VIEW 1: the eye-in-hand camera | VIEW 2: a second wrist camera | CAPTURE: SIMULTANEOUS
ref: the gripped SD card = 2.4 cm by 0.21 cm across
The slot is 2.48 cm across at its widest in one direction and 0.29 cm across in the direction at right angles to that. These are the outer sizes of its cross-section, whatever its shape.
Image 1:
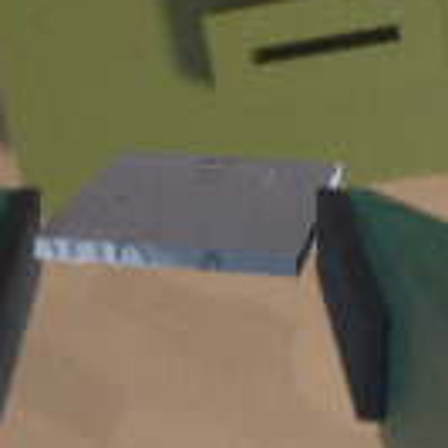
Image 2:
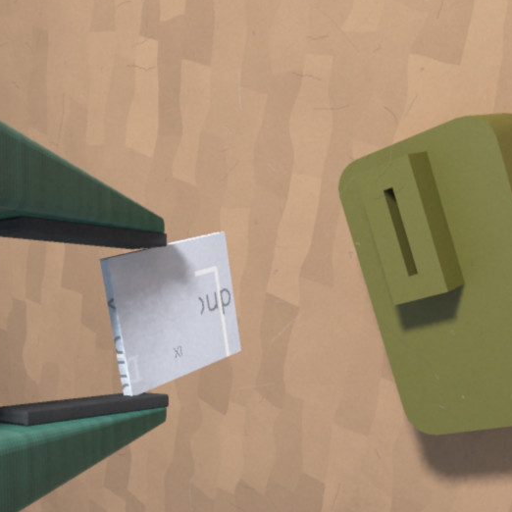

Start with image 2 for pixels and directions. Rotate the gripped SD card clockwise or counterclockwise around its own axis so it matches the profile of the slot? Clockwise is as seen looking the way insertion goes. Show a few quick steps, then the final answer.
Across its leading end, its midline runs from (220, 232) to (237, 350)
Matched to the slot, that would run from (211, 234) to (247, 349)
So it's rolled about 12° clockwise
Answer: counterclockwise

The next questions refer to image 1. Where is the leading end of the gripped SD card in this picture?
(229, 165)

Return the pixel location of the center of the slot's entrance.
(324, 45)

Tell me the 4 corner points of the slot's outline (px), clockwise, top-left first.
(249, 49), (398, 23), (401, 40), (252, 66)

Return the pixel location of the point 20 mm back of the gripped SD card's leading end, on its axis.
(191, 217)

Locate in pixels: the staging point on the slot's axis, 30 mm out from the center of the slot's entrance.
(299, 79)

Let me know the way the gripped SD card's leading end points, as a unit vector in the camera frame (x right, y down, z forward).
[0.22, -0.19, 0.96]

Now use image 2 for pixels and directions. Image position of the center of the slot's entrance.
(400, 232)

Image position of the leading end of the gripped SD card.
(229, 292)

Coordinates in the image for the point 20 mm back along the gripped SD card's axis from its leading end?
(162, 314)

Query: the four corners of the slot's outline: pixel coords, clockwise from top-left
(383, 190), (392, 187), (418, 274), (408, 276)

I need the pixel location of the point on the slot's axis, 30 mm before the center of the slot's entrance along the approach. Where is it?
(347, 249)

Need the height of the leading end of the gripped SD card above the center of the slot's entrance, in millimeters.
78.7

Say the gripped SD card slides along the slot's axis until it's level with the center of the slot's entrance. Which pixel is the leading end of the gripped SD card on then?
(401, 235)

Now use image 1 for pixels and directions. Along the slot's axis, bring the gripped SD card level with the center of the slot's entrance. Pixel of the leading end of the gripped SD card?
(318, 46)
